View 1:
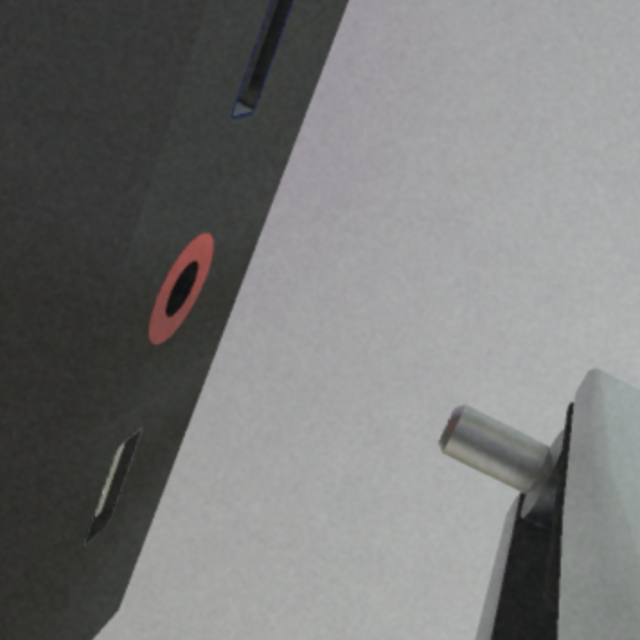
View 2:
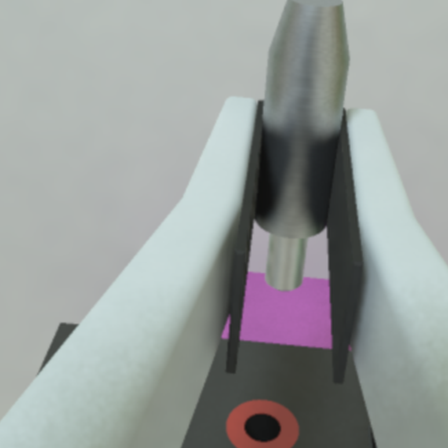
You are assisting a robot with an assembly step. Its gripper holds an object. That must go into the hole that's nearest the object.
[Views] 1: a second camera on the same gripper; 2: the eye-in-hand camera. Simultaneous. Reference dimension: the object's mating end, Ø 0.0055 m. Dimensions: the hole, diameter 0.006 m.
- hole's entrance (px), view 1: [181, 288]
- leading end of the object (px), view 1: [446, 424]
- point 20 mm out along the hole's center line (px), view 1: [374, 387]
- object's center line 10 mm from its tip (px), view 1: [534, 468]
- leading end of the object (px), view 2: [283, 283]
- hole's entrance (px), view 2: [262, 427]
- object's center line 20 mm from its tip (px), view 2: [297, 160]
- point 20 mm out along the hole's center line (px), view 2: [273, 331]
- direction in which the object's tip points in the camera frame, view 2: [-0.08, 0.89, 0.45]
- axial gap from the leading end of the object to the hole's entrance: 28 mm
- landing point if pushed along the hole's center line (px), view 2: [267, 421]
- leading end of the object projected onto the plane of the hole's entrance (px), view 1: [185, 291]
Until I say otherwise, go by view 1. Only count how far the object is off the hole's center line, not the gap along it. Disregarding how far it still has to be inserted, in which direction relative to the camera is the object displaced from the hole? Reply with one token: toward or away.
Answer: away
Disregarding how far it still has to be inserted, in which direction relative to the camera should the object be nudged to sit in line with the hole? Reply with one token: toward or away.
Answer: toward
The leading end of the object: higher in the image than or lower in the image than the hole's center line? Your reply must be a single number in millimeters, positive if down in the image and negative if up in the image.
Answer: 0
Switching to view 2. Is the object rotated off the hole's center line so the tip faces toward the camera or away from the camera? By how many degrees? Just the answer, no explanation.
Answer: 1° toward
